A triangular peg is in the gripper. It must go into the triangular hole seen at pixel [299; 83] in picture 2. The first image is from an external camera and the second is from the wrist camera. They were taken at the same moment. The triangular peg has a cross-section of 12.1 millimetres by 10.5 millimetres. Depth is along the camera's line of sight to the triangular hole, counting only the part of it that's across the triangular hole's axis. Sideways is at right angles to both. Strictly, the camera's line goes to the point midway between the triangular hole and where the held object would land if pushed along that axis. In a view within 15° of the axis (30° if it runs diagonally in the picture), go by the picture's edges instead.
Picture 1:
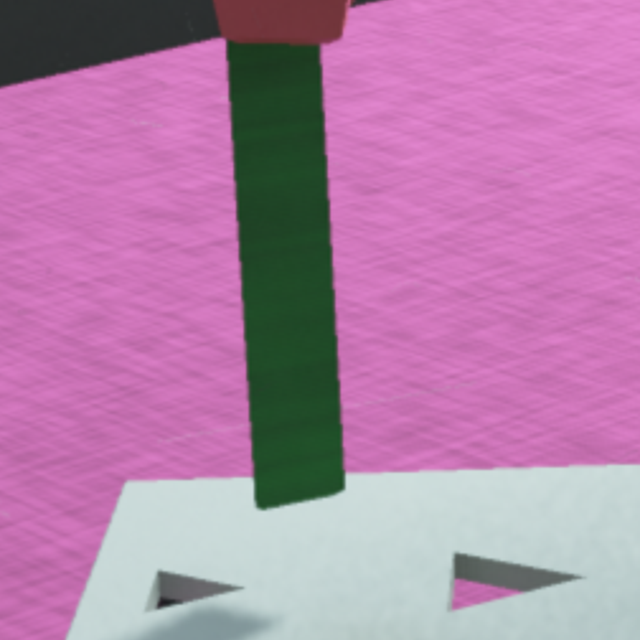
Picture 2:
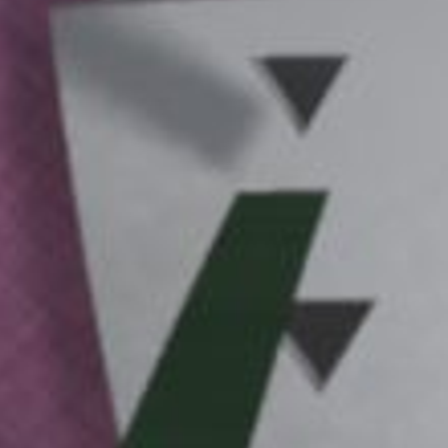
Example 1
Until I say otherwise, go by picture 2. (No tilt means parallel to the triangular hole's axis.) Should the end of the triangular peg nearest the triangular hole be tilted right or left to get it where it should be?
right

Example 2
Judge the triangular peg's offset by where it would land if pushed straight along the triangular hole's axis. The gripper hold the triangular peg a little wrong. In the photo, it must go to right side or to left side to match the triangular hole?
Left side

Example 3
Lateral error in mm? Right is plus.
7 mm

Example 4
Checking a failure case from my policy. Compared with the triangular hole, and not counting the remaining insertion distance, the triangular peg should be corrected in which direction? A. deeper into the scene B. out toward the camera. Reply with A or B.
B

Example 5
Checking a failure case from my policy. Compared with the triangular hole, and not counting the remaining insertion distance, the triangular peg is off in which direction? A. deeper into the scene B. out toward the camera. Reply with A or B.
A

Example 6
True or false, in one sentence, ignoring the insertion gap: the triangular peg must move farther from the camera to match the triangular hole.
False, it must not move farther from the camera.
